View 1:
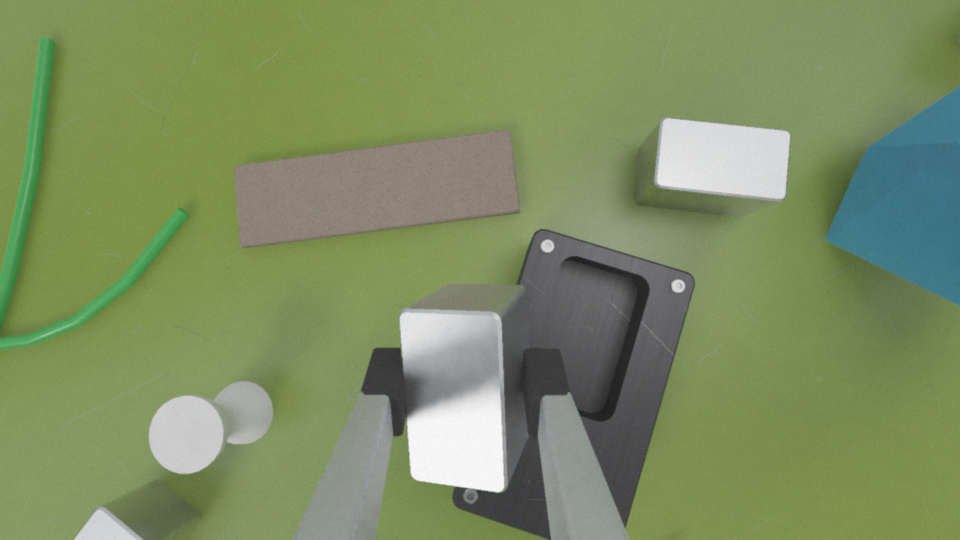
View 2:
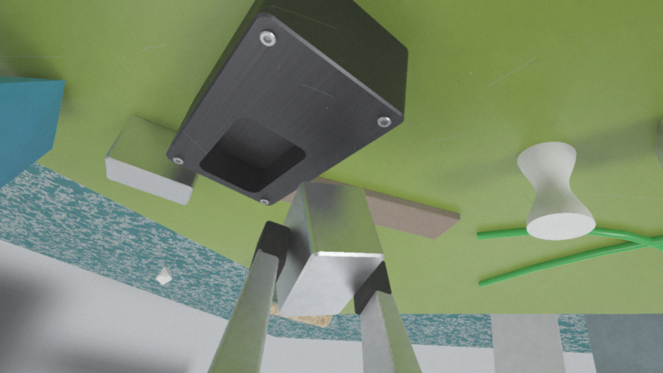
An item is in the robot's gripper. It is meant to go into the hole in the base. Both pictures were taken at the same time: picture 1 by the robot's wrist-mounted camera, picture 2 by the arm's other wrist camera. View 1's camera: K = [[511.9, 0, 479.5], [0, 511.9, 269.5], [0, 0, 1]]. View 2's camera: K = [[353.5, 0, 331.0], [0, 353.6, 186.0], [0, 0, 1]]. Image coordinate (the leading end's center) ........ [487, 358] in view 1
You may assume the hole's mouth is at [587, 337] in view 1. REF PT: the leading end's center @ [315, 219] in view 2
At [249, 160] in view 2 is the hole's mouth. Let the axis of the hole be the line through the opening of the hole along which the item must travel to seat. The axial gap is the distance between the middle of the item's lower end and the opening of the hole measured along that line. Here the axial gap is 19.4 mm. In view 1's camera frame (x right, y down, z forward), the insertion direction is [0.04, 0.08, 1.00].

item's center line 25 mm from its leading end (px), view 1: [457, 395]
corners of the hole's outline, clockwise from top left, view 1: [564, 251], [653, 279], [610, 426], [520, 396]
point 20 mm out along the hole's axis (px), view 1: [599, 341]
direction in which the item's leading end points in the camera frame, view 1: [0.29, -0.18, 0.94]
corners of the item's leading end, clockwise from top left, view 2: [302, 180], [362, 187], [325, 250], [274, 248]
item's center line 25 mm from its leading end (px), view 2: [326, 278]
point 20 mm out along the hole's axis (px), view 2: [234, 202]
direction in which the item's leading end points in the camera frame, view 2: [-0.18, -0.74, 0.65]
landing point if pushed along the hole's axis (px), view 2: [323, 178]
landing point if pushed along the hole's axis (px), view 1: [489, 353]
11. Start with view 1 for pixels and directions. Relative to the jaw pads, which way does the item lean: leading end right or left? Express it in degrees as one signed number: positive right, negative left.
18
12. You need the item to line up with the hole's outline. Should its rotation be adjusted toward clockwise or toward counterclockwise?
It should be adjusted toward clockwise.
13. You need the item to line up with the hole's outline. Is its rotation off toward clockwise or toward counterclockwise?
It's off toward counterclockwise.
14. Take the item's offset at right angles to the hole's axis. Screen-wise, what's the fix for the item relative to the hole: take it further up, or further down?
Take it further up on the screen.
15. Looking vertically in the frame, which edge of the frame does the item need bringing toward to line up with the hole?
The top edge
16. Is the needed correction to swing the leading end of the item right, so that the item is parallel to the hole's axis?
no
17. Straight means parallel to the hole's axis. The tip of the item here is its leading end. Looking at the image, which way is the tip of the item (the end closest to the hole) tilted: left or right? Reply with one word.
right
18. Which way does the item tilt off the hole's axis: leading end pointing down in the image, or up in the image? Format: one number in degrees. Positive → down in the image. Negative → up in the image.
-15
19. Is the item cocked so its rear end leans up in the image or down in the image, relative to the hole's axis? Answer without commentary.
down
